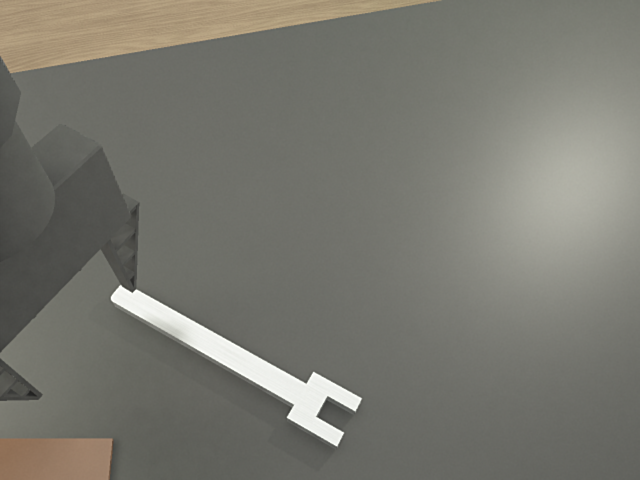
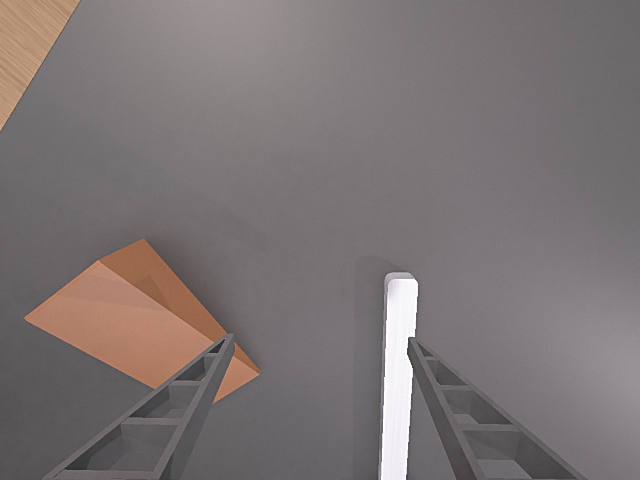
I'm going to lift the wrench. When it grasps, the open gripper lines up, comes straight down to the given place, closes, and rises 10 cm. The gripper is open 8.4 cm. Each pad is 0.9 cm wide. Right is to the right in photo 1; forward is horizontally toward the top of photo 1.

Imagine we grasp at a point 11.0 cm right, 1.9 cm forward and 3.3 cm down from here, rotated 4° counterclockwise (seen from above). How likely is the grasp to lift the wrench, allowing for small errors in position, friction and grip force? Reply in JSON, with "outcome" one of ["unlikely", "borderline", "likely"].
{"outcome": "likely"}
